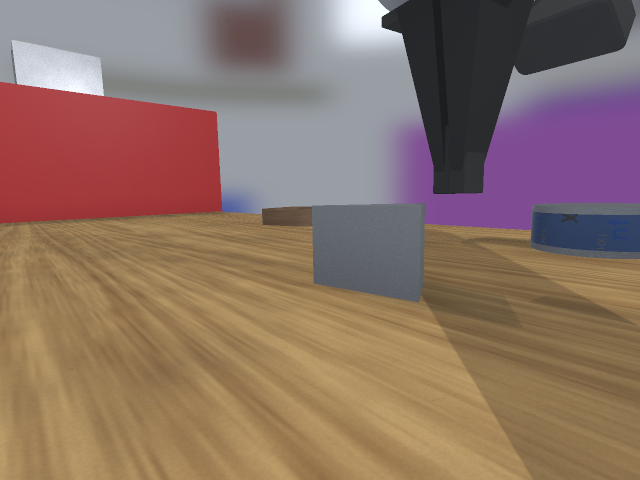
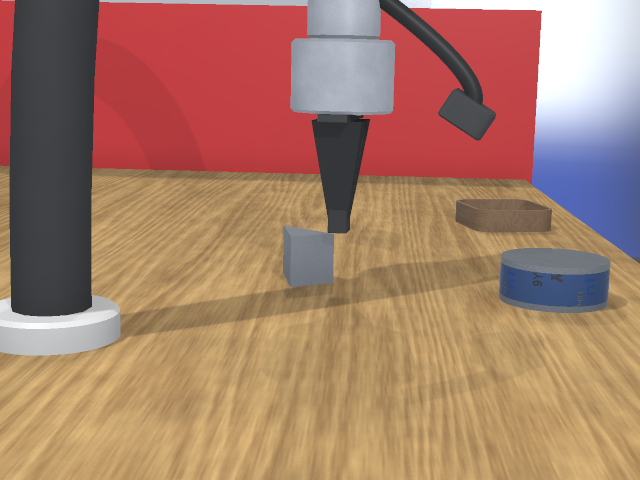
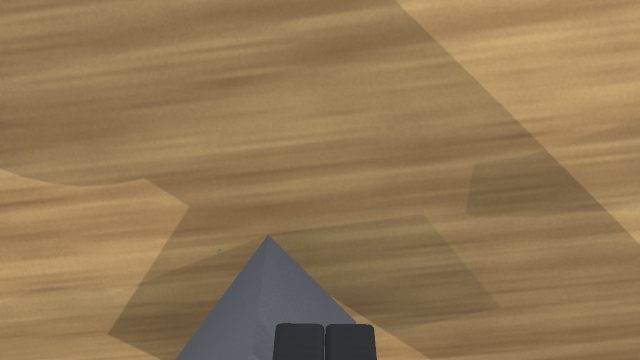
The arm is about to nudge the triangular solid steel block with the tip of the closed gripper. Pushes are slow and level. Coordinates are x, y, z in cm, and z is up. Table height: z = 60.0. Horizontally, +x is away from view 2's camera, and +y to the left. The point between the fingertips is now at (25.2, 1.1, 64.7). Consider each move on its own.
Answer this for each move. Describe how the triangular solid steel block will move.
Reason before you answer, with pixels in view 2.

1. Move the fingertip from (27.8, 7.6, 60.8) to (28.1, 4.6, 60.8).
Center of mass: (302, 256)
Path: (261, 270) to (295, 270)
Looking along the push, its line passes 0.5 cm left of the center of mass.
Pushing on the left turns it clockwise.
Answer: It slides, and turns clockwise by about 20° (seen from above).

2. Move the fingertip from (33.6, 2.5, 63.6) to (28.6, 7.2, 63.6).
Center of mass: (302, 256)
Path: (320, 228) to (265, 236)
Looking along the push, its line passes 3.0 cm right of the center of mass.
Pushing on the right turns it counterclockwise.
Answer: It slides, and turns counterclockwise by about 55° (seen from above).
